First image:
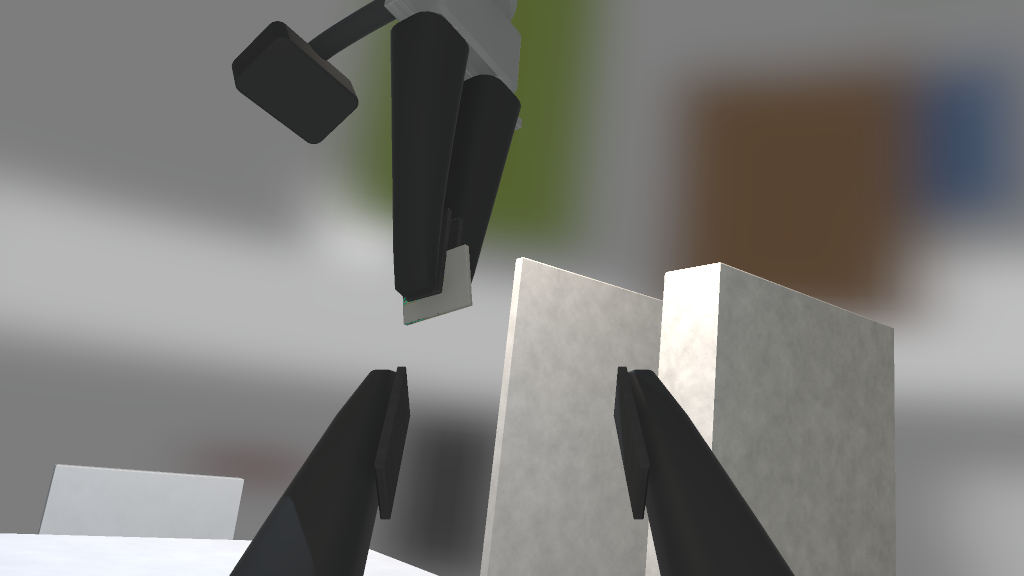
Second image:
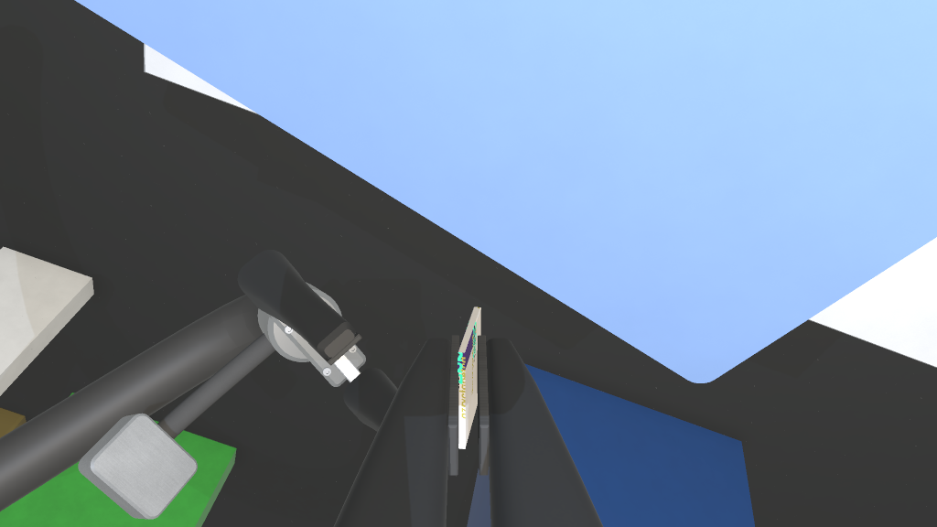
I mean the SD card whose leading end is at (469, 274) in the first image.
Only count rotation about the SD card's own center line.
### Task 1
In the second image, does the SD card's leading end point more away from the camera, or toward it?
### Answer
Away
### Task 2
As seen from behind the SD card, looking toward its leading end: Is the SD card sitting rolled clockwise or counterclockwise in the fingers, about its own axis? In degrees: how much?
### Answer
Clockwise, 11°
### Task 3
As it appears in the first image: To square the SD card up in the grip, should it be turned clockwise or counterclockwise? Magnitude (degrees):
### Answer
Clockwise, 11°
